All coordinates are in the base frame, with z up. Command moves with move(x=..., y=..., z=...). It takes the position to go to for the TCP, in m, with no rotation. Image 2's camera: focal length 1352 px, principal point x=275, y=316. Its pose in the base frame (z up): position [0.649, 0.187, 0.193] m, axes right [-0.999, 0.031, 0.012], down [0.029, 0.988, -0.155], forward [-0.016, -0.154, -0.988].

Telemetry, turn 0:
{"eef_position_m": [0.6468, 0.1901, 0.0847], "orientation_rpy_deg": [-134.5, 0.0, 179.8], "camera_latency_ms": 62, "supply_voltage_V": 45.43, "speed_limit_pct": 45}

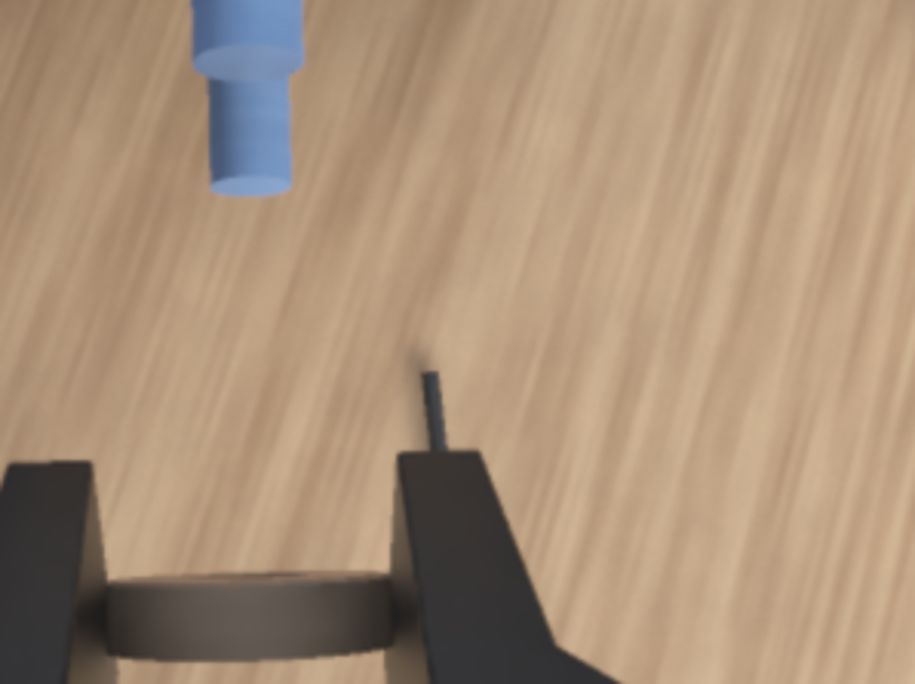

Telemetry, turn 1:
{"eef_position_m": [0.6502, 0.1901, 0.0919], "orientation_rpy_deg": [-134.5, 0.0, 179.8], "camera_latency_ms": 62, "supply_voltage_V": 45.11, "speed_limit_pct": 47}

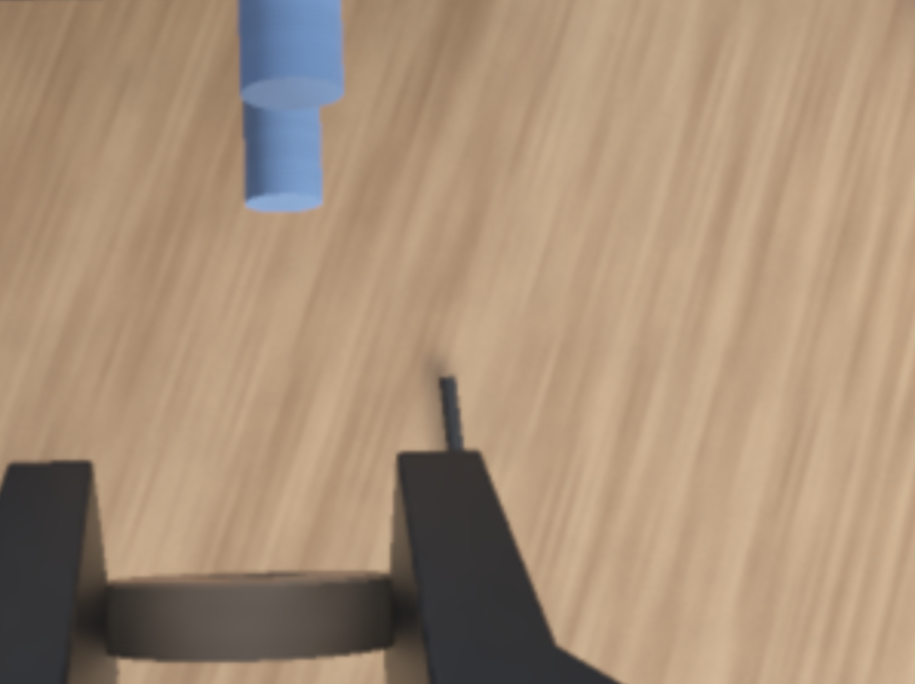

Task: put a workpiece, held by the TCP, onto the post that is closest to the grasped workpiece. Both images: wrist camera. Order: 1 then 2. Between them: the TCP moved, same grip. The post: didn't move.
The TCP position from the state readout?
[0.6502, 0.1901, 0.0919]
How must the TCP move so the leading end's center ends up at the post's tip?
move(x=0.6458, y=0.1534, z=0.0918)
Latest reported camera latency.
62 ms
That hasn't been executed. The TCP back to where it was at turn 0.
move(x=0.6468, y=0.1901, z=0.0847)
